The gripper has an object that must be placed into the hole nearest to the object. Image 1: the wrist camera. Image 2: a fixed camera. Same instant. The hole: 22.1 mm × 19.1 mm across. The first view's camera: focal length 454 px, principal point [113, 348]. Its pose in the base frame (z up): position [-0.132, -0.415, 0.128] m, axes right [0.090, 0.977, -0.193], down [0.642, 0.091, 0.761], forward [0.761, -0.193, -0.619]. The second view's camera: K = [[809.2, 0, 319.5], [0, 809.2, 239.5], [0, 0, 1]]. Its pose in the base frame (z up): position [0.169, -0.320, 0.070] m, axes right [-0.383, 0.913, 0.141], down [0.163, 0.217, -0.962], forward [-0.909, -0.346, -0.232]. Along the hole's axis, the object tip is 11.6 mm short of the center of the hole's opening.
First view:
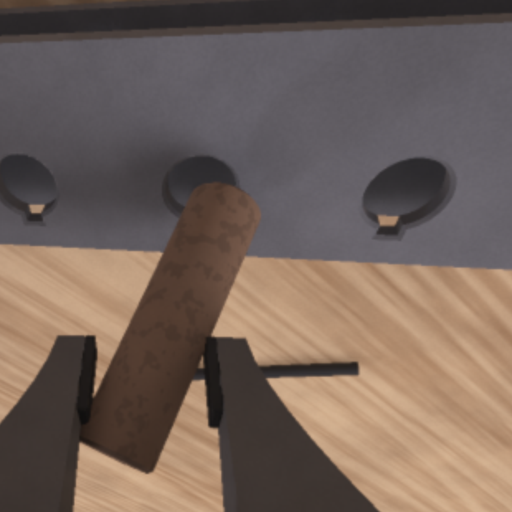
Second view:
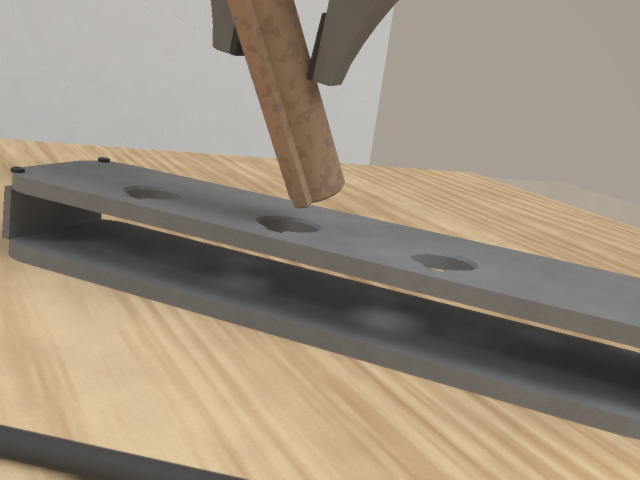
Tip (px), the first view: [226, 206]
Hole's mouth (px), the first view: [200, 191]
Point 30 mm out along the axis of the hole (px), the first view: [190, 261]
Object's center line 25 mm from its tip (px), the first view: [187, 290]
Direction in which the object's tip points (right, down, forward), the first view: [0.42, -0.88, 0.24]
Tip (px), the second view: [317, 191]
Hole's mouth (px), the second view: [288, 223]
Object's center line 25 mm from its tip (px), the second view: [295, 118]
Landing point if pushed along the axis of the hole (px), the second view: [312, 227]
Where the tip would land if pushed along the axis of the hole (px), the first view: [227, 181]
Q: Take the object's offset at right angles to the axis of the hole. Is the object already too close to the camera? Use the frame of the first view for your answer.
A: Yes
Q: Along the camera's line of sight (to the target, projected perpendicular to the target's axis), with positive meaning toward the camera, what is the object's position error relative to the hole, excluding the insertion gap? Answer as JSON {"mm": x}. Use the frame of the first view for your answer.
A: {"mm": 3}
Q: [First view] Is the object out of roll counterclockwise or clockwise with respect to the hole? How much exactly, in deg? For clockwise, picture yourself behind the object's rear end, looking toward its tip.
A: 2.3 deg clockwise
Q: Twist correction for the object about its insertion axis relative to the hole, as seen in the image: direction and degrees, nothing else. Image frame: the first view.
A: counterclockwise 2.3°
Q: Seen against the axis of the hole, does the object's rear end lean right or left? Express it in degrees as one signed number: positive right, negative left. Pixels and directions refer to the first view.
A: -16.2
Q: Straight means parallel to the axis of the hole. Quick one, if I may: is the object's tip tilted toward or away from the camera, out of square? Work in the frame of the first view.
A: Toward
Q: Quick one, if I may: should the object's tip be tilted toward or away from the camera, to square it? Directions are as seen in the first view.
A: Away
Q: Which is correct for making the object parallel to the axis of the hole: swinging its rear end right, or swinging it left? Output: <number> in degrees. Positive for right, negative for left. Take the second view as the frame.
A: 23.2
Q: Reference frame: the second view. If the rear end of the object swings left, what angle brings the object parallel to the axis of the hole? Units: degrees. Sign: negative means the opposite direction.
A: -23.2
